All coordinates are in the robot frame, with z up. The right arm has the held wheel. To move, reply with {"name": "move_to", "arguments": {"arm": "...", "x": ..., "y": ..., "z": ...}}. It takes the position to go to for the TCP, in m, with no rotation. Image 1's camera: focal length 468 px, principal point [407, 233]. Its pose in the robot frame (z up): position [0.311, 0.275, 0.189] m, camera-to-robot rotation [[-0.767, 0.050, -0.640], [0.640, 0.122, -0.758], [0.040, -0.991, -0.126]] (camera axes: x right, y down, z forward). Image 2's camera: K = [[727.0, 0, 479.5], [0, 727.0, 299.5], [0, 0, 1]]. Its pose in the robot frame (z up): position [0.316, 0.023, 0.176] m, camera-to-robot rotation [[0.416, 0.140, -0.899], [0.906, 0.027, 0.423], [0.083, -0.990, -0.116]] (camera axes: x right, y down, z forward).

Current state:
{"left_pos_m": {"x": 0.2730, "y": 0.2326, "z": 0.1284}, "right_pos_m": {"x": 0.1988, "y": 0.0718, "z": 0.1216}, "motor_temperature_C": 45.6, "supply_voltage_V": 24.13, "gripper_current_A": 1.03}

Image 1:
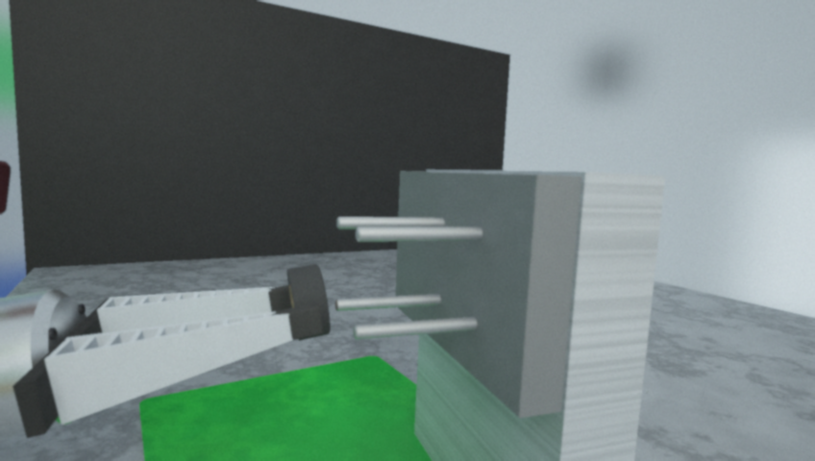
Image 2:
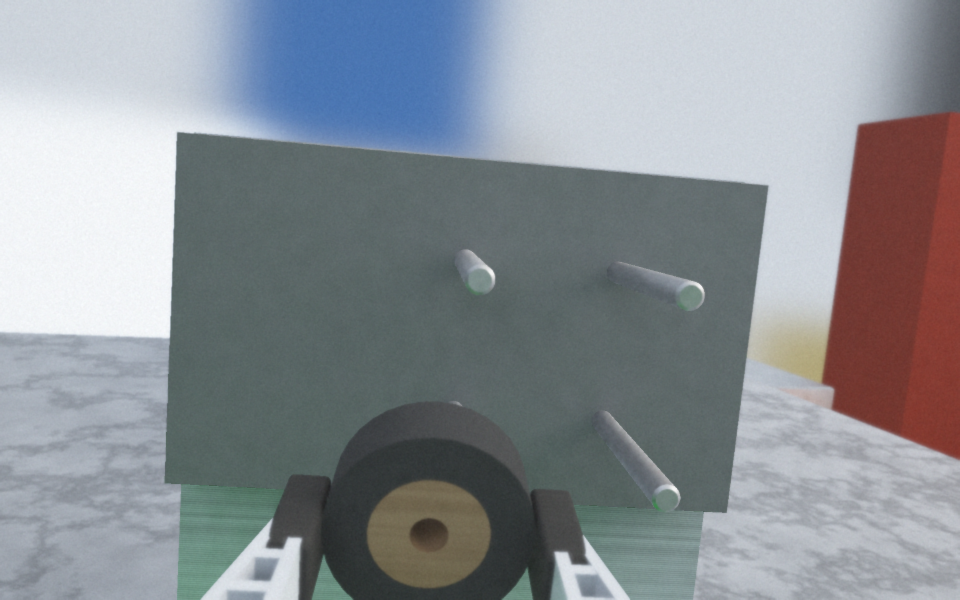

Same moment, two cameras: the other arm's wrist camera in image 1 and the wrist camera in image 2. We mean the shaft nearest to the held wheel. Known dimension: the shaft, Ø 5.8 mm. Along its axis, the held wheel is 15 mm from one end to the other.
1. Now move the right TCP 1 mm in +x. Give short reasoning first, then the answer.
Now at {"x": 0.1988, "y": 0.0718, "z": 0.1216}
Move by {"x": 0.0010, "y": 0.0000, "z": 0.0000}
x: 0.1988 + 0.0010 = 0.1998
y: 0.0718 + 0.0000 = 0.0718
z: 0.1216 + 0.0000 = 0.1216
Answer: {"name": "move_to", "arguments": {"arm": "right", "x": 0.1998, "y": 0.0718, "z": 0.1216}}
